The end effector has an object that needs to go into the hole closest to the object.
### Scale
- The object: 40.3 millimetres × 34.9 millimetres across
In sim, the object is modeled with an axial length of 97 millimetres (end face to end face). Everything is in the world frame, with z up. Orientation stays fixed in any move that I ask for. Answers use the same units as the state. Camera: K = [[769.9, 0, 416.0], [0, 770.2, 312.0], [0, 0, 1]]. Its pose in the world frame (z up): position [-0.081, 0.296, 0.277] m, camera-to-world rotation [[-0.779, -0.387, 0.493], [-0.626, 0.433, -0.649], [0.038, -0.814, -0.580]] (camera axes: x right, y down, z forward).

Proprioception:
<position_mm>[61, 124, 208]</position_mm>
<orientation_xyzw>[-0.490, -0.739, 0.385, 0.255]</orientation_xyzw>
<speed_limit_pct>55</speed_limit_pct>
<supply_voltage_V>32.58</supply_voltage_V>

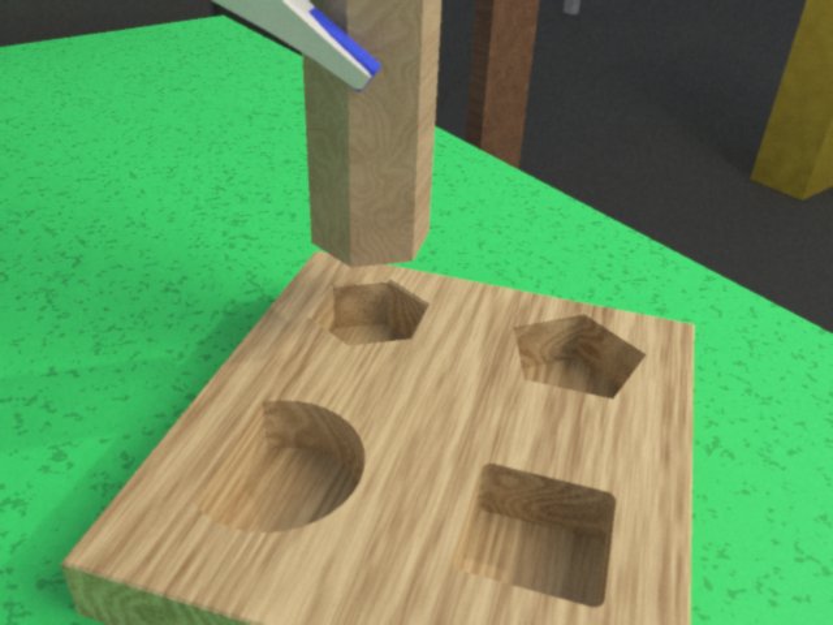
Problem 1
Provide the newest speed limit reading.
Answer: 55%

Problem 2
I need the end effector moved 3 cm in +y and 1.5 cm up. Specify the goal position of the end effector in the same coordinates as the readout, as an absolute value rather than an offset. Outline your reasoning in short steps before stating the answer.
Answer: Now at [61, 124, 208]
Move by [0, 30, 15]
x: 61 + 0 = 61
y: 124 + 30 = 154
z: 208 + 15 = 223
So: [61, 154, 223]
